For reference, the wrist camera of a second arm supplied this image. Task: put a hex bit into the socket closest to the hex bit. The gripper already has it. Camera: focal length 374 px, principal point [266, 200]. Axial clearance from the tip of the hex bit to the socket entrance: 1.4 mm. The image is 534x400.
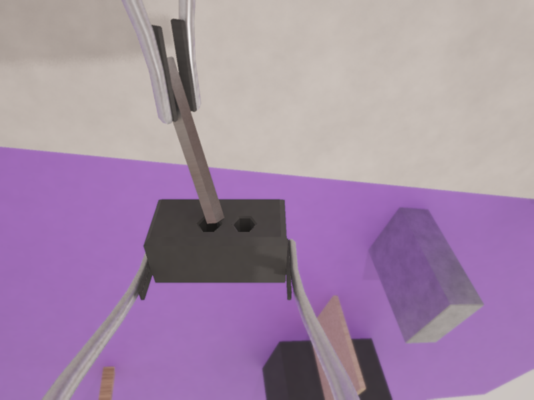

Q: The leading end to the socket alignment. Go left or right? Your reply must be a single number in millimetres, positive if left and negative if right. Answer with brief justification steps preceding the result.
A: Leading end at [215, 219], socket at [209, 223]
Gap along the axis ≈ 1.4 mm
Pushed straight in, it lands at [215, 222]
Its miss has a component of 6.5 px right
Scale that way ≈ 2.5 px/mm
Offset = 6.5 / 2.5 = 2.6 mm
Answer: 2.6
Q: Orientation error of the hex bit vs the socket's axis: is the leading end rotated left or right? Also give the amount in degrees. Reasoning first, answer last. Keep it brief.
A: Leading end at [215, 219]
50 mm back along its center line: [174, 96]
If it were straight, that would be at [201, 106]
The difference has a component of 25.7 px left
At about 3.05 px/mm, that's 25.7 / 3.05 = 8.4 mm
Its back end leans asin(8.4 / 50) = 10° that way, so its leading end points right
Answer: 10° right
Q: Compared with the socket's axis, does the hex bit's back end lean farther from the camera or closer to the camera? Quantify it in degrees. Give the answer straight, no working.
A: 20° farther
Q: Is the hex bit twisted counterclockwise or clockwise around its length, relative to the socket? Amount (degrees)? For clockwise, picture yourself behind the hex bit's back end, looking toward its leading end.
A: 12° clockwise
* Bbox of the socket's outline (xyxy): [199, 217, 219, 230]
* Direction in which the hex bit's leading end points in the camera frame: [0.23, 0.89, 0.39]
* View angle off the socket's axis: 46°
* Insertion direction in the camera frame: [0.00, 0.75, 0.66]
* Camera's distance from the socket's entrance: 15.3 cm
